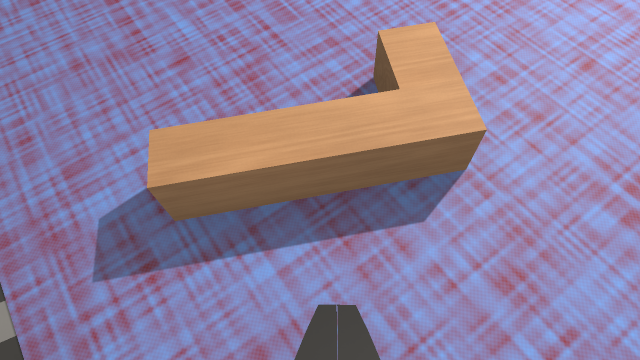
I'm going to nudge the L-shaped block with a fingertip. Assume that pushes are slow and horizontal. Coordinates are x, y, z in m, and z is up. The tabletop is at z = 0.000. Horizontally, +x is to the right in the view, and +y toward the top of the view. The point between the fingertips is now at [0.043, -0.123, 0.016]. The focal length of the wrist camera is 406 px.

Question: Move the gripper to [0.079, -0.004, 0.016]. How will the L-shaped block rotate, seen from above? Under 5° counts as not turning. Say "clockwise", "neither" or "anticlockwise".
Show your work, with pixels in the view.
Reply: The push goes from [337, 320] to [403, 80].
In the view, it goes mostly up.
The center of mass is at [339, 133].
The push's line passes right of the center of mass.
Pushing up, right of the center of mass, turns it counterclockwise.
Answer: anticlockwise
